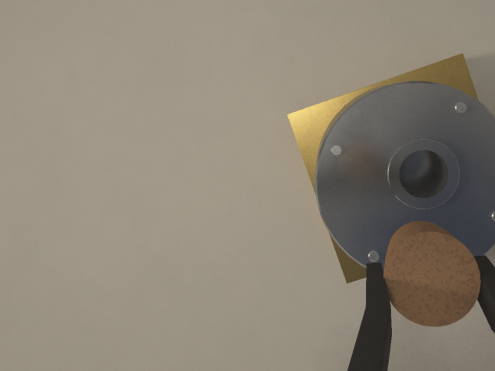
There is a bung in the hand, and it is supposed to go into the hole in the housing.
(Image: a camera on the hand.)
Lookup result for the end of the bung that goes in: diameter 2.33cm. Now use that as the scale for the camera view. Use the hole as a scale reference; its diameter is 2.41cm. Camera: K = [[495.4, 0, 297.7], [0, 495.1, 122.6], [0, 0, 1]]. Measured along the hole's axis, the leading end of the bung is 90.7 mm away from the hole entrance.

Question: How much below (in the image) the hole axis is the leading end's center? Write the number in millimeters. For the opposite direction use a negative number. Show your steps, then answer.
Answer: Leading end at (421, 254), hole at (423, 174)
Gap along the axis ≈ 90.7 mm
Pushed straight in, it lands at (385, 195)
Its miss has a component of 21.5 px down in the image
Scale that way ≈ 1.99 px/mm
Offset = 21.5 / 1.99 = 10.8 mm
Final answer: 10.8
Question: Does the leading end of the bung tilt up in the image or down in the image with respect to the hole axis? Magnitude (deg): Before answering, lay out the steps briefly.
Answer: Leading end at (421, 254)
20 mm back along its center line: (428, 271)
If it were straight, that would be at (435, 277)
The difference has a component of 6.1 px up in the image
At about 3.55 px/mm, that's 6.1 / 3.55 = 1.7 mm
Its back end leans asin(1.7 / 20) = 5° that way, so its leading end points down in the image
Final answer: 5° down
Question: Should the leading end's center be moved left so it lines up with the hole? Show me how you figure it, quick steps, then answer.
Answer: Leading end at (421, 254), hole at (423, 174)
Gap along the axis ≈ 90.7 mm
Pushed straight in, it lands at (385, 195)
Its miss has a component of 37.9 px left
Scale that way ≈ 2.03 px/mm
Offset = 37.9 / 2.03 = 18.7 mm
Final answer: No
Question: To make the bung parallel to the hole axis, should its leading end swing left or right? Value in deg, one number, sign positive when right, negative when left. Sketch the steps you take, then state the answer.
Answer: Leading end at (421, 254)
20 mm back along its center line: (428, 271)
If it were straight, that would be at (435, 277)
The difference has a component of 7.7 px left
At about 3.67 px/mm, that's 7.7 / 3.67 = 2.1 mm
Its back end leans asin(2.1 / 20) = 6° that way, so its leading end points right
Final answer: -6
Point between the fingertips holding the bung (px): (426, 273)
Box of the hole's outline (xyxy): [399, 150, 448, 198]
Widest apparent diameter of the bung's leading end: 69 px
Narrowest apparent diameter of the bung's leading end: 66 px
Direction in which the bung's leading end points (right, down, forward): [0.15, 0.03, 0.99]
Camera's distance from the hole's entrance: 25.5 cm
